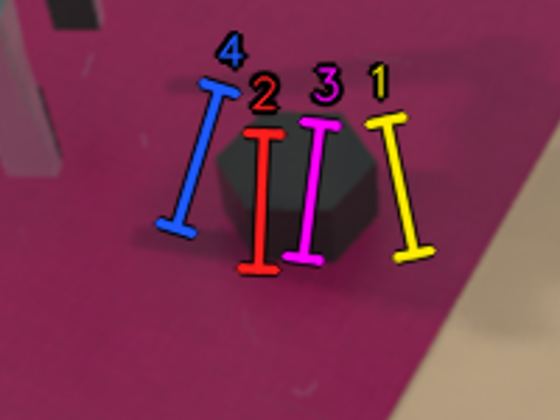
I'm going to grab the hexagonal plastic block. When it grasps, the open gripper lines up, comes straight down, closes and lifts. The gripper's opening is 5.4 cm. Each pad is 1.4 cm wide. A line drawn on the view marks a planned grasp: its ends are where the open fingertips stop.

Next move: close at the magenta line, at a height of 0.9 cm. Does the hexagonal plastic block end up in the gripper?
Yes
